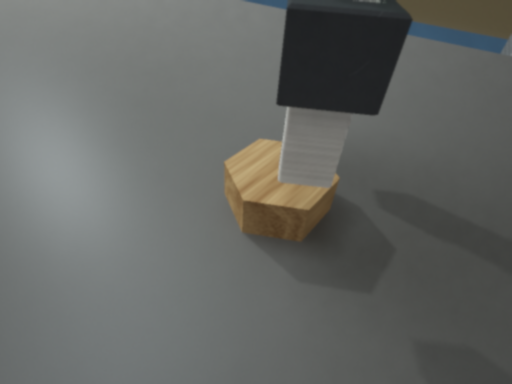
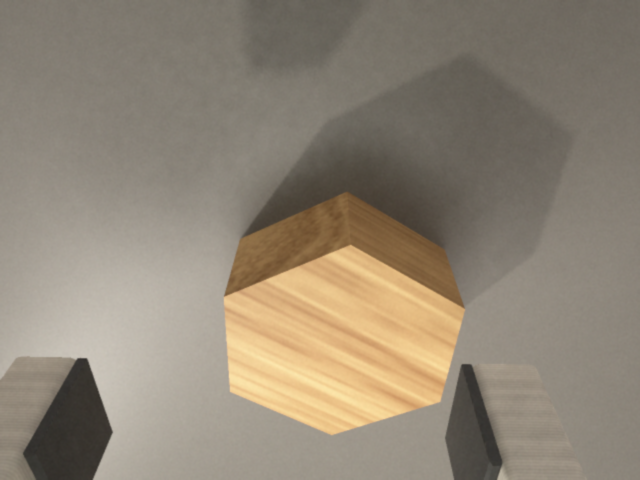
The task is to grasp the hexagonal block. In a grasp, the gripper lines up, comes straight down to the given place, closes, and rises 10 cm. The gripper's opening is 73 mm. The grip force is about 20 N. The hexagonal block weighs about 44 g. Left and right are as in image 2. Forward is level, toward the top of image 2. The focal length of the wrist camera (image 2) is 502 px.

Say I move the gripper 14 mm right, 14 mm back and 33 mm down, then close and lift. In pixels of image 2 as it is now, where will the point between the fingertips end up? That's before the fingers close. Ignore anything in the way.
[337, 336]

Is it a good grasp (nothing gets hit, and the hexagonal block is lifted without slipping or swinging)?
Yes.
